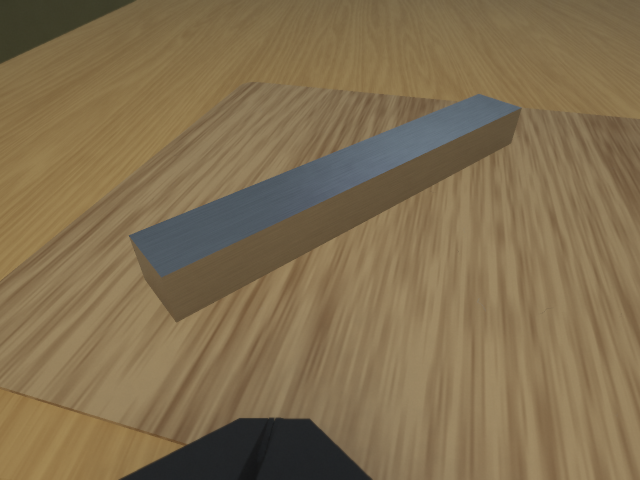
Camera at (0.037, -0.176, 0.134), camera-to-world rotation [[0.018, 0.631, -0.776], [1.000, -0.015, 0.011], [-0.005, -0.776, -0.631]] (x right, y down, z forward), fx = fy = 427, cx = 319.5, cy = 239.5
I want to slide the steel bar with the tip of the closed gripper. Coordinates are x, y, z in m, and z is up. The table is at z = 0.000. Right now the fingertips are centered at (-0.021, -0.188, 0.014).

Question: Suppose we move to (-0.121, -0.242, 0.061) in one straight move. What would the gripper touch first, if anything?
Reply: Nothing
